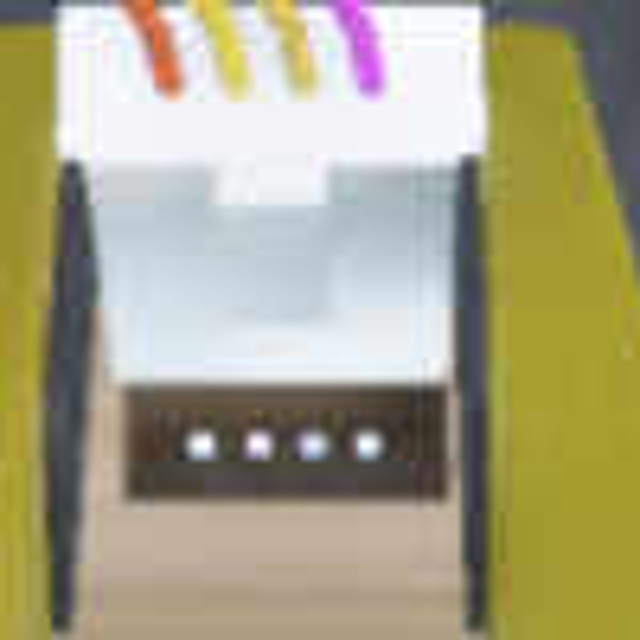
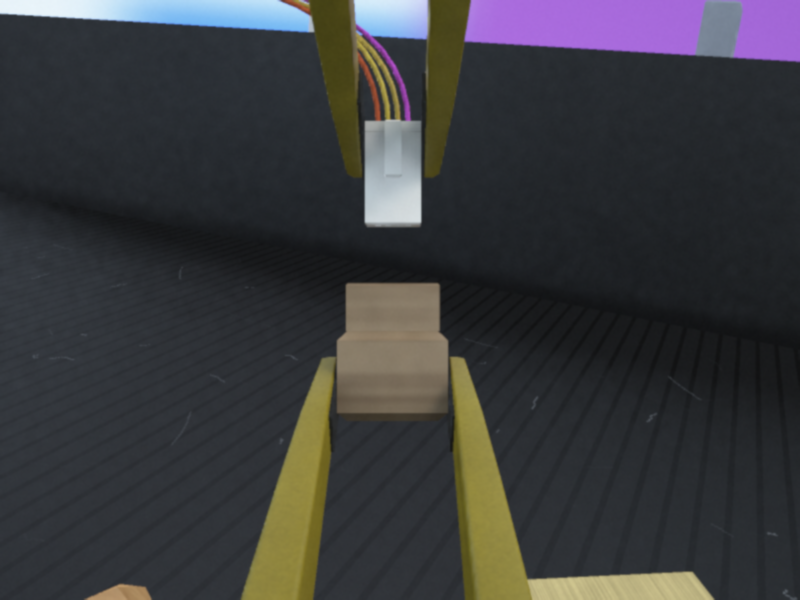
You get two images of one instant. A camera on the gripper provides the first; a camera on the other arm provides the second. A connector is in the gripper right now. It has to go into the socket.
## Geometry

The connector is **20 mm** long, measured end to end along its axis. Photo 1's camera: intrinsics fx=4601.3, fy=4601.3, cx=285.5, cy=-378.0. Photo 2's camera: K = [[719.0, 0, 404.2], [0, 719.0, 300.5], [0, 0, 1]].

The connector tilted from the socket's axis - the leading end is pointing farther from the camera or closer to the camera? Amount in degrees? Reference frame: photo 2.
0°

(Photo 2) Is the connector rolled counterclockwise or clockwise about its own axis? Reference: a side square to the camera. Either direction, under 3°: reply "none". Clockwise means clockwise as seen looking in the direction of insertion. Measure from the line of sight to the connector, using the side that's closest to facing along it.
none
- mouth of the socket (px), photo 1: (285, 432)
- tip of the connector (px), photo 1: (280, 319)
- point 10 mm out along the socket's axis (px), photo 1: (281, 337)
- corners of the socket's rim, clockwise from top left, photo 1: (123, 362), (448, 361), (450, 502), (120, 503)
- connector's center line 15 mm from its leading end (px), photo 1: (273, 151)
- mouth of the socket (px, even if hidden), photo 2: (393, 284)
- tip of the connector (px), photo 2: (393, 225)
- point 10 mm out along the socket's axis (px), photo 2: (393, 234)
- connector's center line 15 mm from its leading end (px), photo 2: (393, 150)
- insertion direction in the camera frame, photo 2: [0.00, 1.00, -0.04]
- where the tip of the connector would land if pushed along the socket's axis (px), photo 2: (393, 284)
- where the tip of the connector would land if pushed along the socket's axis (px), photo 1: (285, 432)
